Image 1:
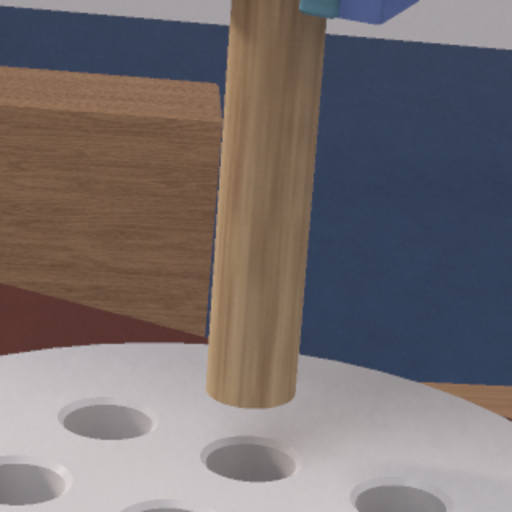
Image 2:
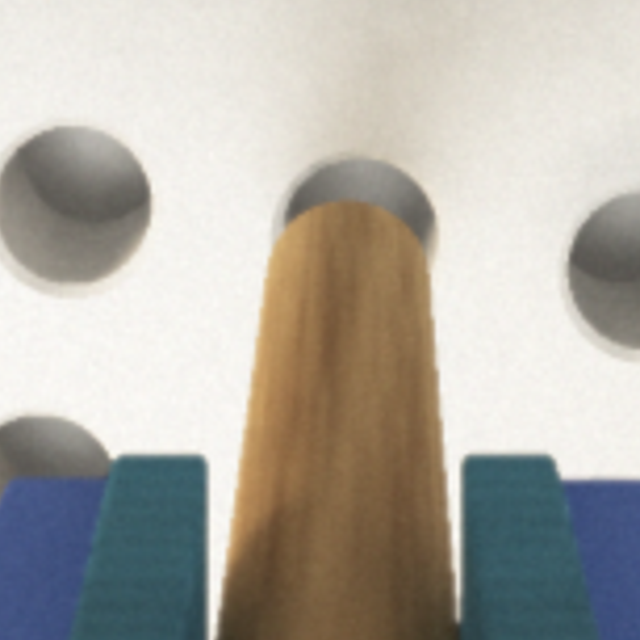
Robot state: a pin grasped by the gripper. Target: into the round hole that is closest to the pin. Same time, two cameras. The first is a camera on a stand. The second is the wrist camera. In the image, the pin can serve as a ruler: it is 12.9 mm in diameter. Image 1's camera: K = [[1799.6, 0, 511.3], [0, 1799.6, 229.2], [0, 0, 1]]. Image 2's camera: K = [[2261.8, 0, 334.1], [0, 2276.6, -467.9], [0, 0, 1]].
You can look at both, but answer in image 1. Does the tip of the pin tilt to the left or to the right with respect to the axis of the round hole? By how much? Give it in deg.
Right, 1°
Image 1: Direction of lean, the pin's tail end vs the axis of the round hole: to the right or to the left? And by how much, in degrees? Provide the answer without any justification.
Left, 1°
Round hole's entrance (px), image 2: (360, 241)
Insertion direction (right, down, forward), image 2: [0.00, 0.00, 1.00]
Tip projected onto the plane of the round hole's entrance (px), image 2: (346, 240)
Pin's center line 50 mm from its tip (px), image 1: (276, 54)
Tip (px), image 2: (347, 284)
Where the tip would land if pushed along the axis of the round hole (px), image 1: (244, 456)
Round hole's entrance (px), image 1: (251, 458)
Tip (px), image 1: (250, 390)
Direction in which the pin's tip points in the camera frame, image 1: [-0.11, 0.94, 0.31]
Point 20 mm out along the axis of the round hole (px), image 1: (263, 332)
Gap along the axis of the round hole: 10.7 mm
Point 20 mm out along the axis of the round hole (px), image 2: (363, 326)
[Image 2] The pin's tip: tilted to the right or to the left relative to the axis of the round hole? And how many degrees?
Right, 1°
